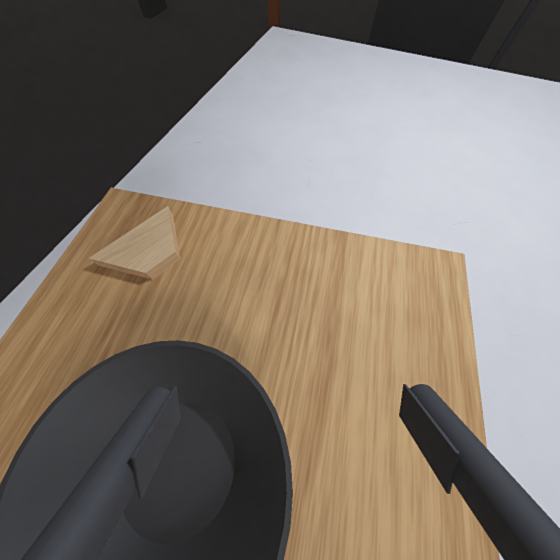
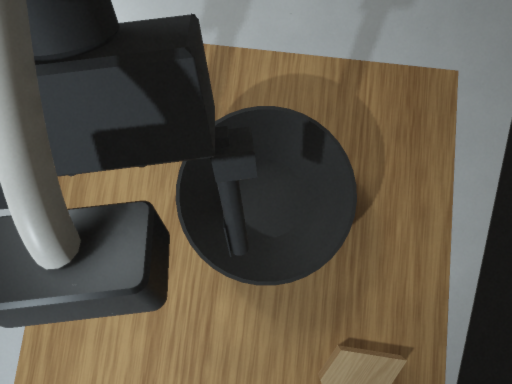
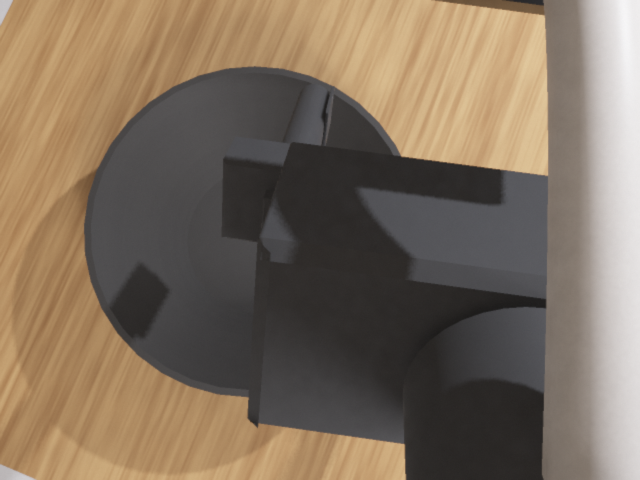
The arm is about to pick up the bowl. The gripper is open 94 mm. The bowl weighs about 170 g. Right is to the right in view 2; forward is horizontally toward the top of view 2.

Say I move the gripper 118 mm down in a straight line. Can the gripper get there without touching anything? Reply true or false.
false
